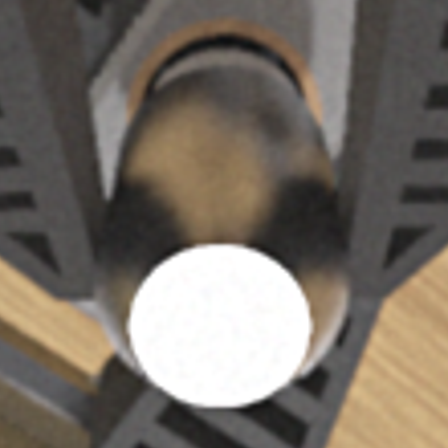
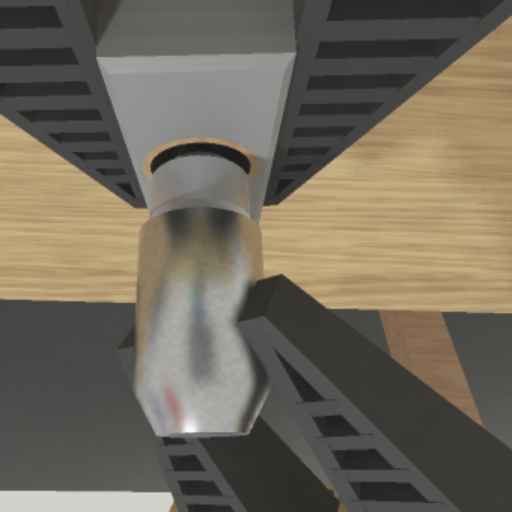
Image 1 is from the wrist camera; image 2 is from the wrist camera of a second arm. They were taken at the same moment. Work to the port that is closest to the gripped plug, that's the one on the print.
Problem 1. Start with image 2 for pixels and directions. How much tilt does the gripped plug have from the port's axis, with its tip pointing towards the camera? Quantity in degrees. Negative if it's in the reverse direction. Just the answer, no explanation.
-6
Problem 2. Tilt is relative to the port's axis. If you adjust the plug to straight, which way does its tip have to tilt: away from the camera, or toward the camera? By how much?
Toward the camera, 6 degrees
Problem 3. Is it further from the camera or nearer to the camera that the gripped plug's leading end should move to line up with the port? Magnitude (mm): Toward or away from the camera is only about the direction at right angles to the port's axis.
further, 0.2 mm
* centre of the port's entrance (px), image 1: [223, 122]
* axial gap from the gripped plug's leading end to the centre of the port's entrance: 0.7 mm
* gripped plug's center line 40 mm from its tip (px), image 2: [201, 380]
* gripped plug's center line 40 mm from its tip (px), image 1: [220, 283]
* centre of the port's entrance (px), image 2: [200, 169]
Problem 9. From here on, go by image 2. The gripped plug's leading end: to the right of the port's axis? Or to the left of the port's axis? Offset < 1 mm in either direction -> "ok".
ok
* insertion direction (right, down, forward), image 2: [-0.02, -0.97, 0.25]
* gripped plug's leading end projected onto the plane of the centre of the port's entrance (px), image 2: [199, 168]
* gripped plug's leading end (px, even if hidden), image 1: [224, 126]
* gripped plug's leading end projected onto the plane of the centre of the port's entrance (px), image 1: [223, 124]
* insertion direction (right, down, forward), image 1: [-0.04, -0.53, 0.84]
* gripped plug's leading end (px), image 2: [199, 172]
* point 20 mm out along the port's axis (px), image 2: [201, 267]
